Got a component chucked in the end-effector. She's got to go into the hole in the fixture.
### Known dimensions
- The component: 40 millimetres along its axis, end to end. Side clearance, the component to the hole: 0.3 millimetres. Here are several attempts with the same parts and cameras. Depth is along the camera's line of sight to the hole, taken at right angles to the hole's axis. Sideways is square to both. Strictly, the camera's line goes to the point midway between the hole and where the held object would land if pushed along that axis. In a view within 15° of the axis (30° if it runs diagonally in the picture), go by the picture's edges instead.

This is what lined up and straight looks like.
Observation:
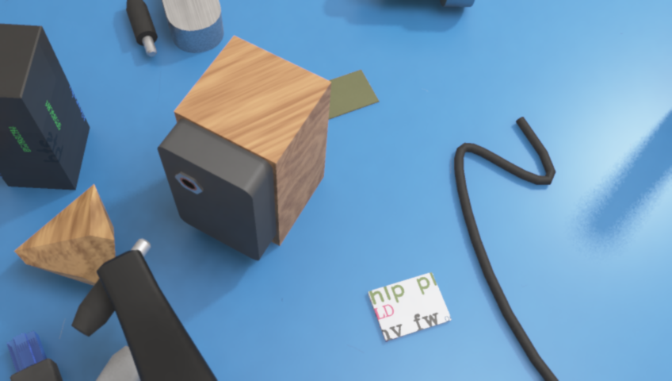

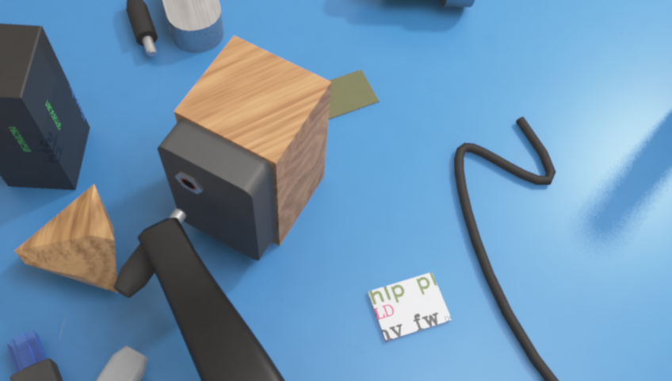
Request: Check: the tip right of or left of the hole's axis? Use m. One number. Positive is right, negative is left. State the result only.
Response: 0.0043

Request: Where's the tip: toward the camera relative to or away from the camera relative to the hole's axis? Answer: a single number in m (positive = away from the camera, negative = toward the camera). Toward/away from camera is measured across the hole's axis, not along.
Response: 0.0098
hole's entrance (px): (188, 184)
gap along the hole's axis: 0.0079 m

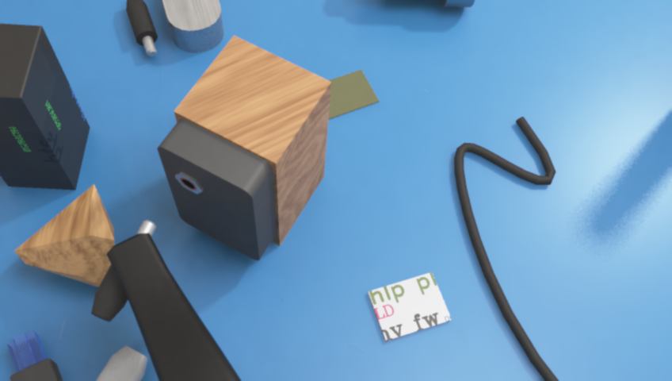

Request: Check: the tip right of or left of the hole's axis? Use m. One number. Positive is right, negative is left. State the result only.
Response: -0.0029
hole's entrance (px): (188, 184)
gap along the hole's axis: 0.0212 m
